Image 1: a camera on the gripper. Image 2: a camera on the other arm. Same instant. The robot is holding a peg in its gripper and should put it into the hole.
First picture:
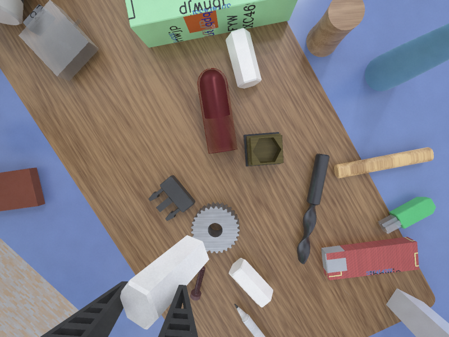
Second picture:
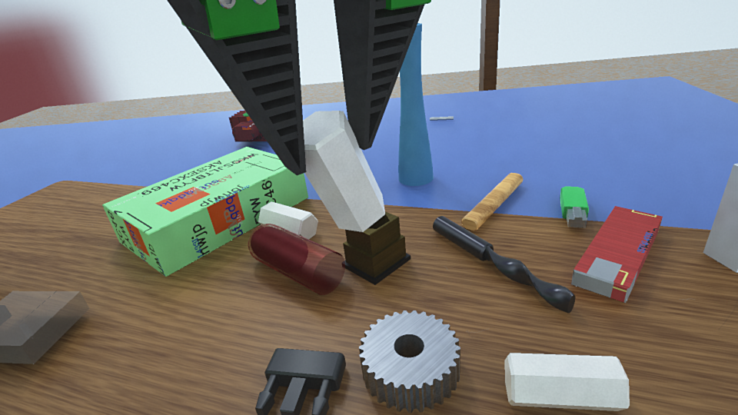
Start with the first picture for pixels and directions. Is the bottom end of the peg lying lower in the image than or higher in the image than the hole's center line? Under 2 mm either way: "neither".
Lower
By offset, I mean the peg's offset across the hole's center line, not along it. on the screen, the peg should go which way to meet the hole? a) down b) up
b
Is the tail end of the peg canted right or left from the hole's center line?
Left
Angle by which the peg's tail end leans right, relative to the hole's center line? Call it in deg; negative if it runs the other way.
-21
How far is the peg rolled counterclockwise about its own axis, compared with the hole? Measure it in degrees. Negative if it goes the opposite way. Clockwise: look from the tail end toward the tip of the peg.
-14
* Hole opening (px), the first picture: (267, 150)
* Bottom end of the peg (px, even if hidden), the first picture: (194, 251)
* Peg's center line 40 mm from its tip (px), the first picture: (146, 297)
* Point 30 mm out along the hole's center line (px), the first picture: (273, 151)
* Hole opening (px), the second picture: (371, 219)
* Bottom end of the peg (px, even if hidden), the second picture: (361, 213)
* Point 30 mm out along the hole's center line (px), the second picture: (366, 177)
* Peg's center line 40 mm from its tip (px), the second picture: (322, 139)
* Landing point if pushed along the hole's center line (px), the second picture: (373, 307)
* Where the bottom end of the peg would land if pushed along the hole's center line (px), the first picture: (206, 221)
